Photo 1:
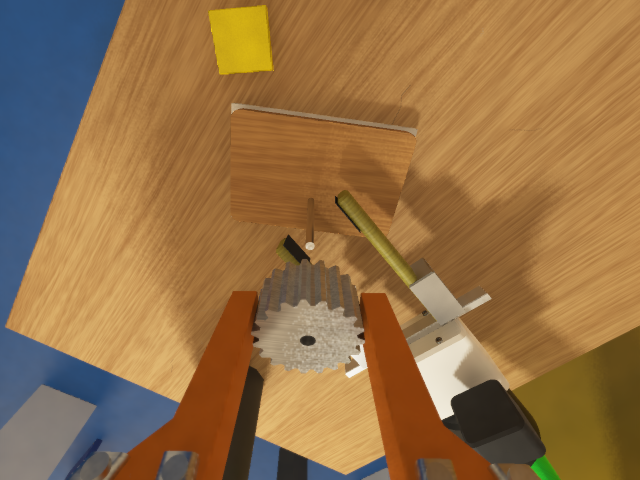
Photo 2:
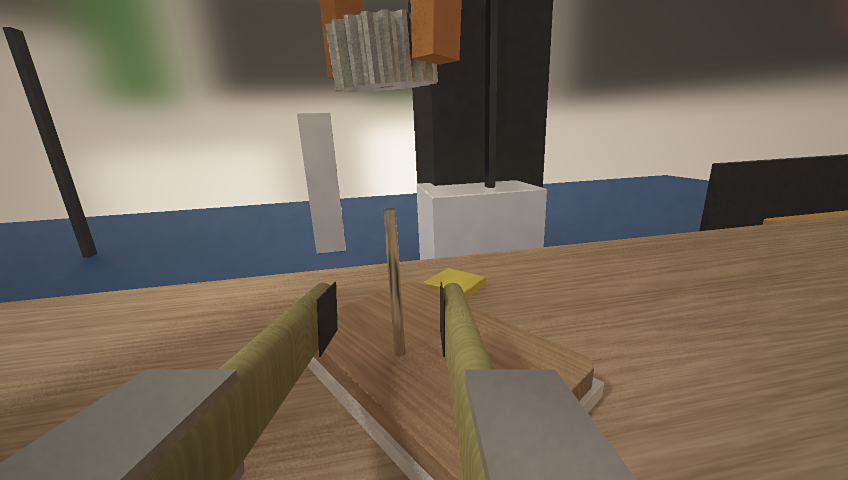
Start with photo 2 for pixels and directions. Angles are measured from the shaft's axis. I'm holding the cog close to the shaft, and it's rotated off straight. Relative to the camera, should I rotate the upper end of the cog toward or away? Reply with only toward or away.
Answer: away
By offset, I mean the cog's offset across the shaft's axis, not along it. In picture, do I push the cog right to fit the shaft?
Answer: No
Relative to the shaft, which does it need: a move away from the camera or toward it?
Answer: toward
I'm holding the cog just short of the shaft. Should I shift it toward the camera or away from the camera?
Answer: I should shift it toward the camera.
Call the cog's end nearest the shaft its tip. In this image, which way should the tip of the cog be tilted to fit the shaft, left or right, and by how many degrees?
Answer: Left, 3 degrees
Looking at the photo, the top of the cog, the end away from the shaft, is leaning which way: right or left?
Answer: left
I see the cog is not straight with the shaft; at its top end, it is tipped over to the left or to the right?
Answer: It is tipped to the left.
